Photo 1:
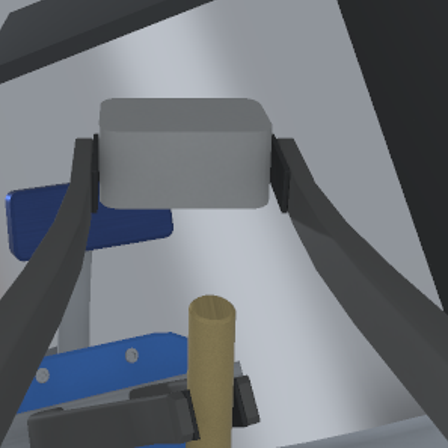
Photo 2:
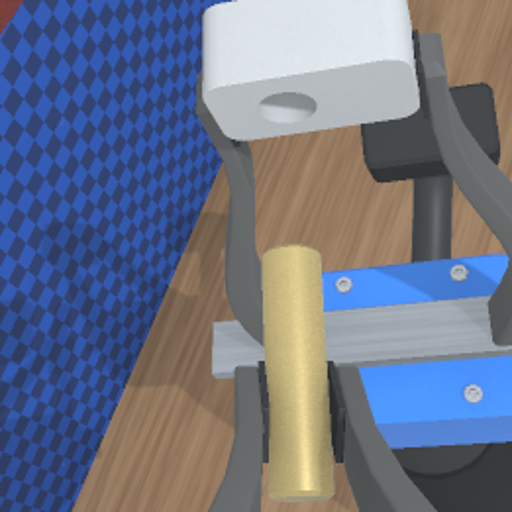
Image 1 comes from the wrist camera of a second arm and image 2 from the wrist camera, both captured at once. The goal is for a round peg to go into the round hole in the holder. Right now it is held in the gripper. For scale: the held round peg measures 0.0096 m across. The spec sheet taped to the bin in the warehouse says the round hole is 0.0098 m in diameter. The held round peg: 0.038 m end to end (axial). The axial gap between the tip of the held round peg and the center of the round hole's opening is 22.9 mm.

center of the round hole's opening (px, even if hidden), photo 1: (202, 187)
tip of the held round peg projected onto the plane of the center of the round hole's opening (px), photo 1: (215, 203)
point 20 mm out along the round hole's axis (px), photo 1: (200, 274)
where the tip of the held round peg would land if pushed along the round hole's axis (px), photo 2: (286, 129)
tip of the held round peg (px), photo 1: (212, 307)
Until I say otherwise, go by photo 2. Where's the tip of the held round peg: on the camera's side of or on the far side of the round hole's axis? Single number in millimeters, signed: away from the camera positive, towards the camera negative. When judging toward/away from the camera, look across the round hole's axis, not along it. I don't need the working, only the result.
7.1
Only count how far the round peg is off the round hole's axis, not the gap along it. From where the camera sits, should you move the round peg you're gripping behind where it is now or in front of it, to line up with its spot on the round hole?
In front
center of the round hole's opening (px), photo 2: (287, 108)
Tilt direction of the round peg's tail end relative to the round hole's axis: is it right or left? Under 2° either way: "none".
none
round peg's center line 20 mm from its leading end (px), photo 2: (296, 376)
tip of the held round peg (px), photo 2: (290, 253)
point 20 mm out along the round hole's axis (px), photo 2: (291, 219)
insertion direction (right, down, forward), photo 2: [-0.01, -0.90, 0.43]
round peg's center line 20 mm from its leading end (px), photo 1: (209, 393)
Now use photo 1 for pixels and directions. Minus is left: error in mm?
2.7 mm
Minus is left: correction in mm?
-2.7 mm
